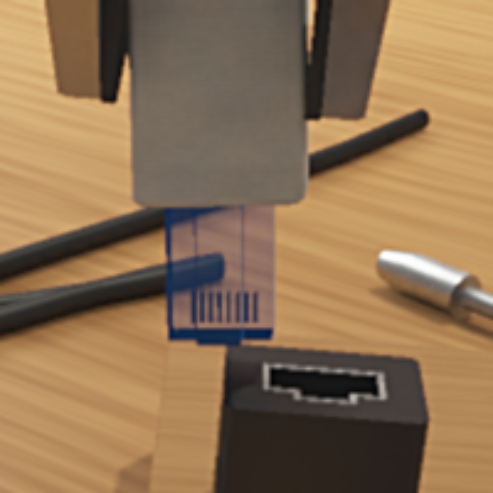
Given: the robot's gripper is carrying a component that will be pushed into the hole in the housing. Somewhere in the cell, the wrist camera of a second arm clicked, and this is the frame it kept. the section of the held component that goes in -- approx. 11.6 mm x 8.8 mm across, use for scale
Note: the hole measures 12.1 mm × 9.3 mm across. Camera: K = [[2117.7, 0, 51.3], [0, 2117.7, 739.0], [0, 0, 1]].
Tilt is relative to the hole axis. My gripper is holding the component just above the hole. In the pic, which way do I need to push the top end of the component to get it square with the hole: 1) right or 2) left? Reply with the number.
1
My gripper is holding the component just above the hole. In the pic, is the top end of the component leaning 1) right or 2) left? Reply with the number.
2
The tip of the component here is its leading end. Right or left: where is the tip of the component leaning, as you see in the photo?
right
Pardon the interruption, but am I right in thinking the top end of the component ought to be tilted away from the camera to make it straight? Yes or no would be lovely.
No
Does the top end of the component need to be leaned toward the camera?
Yes
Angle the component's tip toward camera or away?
away
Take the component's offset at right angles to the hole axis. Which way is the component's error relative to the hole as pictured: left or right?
Left
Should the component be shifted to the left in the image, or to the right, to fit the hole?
It should be shifted to the right.
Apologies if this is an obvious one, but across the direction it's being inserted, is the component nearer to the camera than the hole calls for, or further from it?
further
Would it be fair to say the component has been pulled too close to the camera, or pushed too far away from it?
pushed
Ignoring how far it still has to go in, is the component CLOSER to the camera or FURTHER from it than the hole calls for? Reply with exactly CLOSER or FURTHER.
FURTHER
